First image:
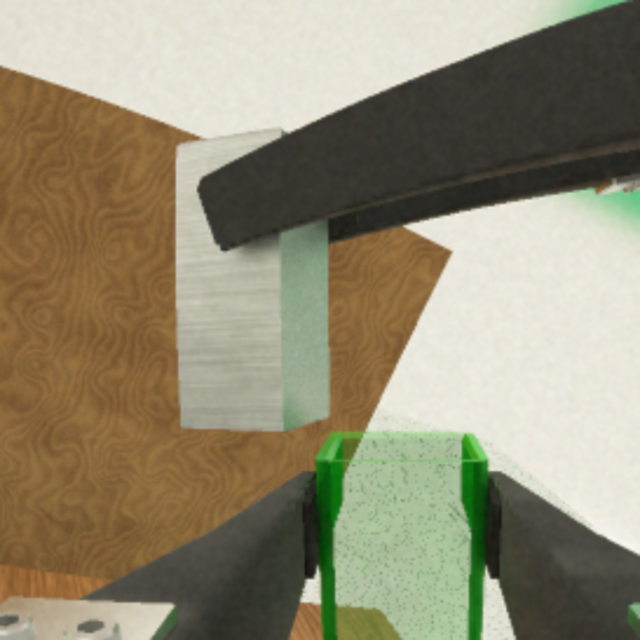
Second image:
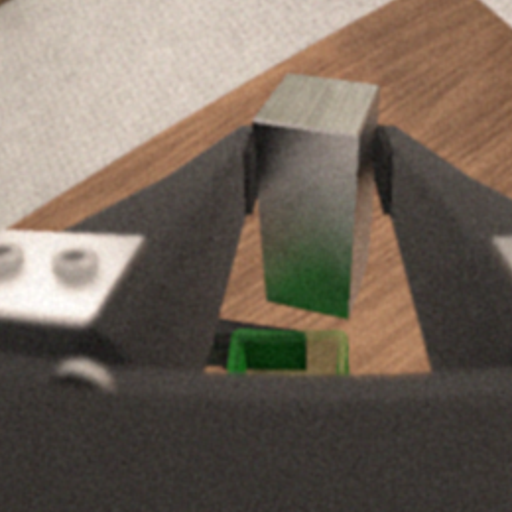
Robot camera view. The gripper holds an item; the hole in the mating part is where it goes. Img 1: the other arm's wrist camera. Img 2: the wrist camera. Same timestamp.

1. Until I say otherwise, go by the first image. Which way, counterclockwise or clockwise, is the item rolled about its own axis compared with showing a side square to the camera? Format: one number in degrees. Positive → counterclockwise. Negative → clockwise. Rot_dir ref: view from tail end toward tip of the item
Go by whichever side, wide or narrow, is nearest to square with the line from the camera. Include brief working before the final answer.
Across its tip, its midline runs from (213, 422) to (305, 425)
Square to the camera, that would run from (205, 426) to (310, 421)
So it's rolled about 28° clockwise
So: -28

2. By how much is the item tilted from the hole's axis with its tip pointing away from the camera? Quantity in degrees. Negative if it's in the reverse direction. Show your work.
If it were straight, the item would be seen about 82° from end-on
It's seen about 82° from end-on
Its tail end leans 82 - 82 = 0°
So: 0

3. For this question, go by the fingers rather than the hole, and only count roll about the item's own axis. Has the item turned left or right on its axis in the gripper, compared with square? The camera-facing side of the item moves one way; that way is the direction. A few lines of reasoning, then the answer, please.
Across its tip, its midline runs from (213, 422) to (305, 425)
Square in the fingers, that would run from (207, 424) to (309, 423)
So it's rolled about 16° left
So: left

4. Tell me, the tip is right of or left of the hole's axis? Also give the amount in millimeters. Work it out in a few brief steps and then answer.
Tip at (257, 423), hole at (402, 444)
Gap along the axis ≈ 3.2 mm
Pushed straight in, it lands at (258, 438)
Its miss has a component of 143.8 px left
Scale that way ≈ 4.96 px/mm
Offset = 143.8 / 4.96 = 29.0 mm
So: left, 29.0 mm

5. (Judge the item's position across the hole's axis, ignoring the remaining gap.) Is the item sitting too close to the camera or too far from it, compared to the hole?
Too far

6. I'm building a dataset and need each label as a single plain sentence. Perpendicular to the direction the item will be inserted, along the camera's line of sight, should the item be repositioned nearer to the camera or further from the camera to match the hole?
It should be repositioned nearer to the camera.

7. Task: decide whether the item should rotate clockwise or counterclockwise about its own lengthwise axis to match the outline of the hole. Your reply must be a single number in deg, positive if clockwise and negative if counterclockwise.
-16
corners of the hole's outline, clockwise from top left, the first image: (342, 434), (461, 434), (473, 457), (330, 457)
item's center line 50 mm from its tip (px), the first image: (254, 184)
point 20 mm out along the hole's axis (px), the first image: (402, 342)
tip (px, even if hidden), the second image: (318, 282)
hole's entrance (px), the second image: (287, 377)
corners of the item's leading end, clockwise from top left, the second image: (294, 249), (365, 263), (347, 319), (269, 302)
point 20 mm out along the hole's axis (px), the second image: (284, 328)
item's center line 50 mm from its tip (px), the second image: (319, 132)
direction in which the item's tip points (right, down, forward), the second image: [0.00, 0.83, 0.55]
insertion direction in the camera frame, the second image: [0.00, 0.83, 0.55]
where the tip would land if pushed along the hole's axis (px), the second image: (318, 290)

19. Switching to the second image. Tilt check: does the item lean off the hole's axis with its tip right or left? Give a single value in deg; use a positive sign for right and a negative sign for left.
0
